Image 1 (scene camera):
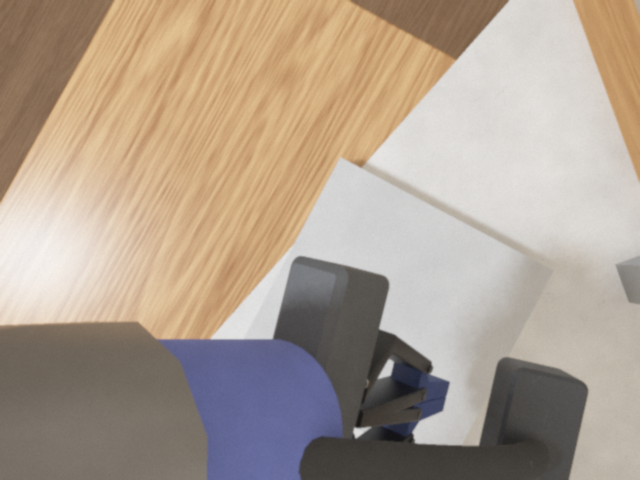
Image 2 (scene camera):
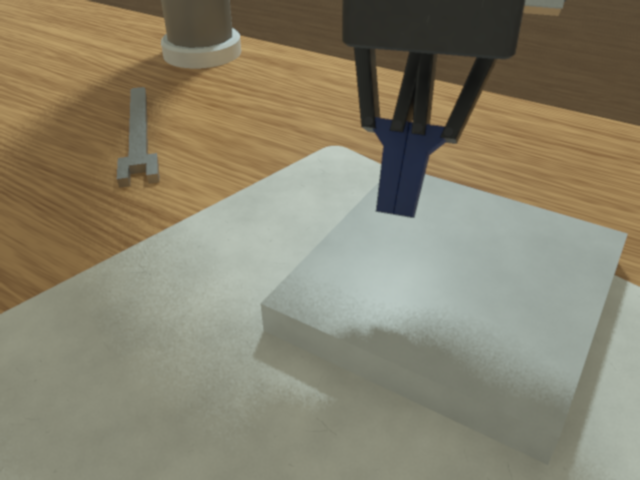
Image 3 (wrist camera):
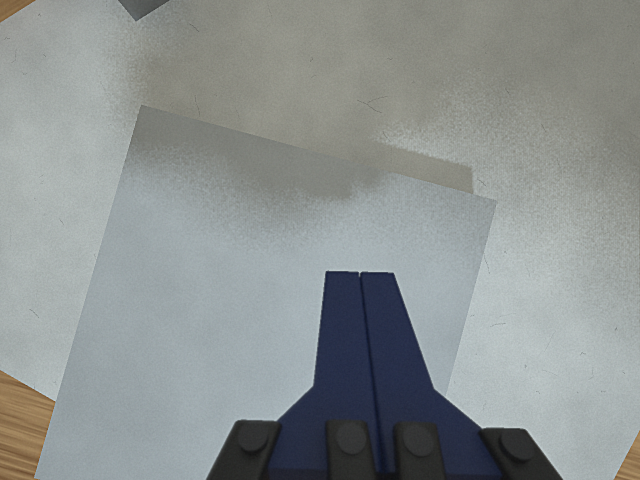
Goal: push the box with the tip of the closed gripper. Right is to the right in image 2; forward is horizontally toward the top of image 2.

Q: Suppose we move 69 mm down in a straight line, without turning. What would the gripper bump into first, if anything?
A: The box
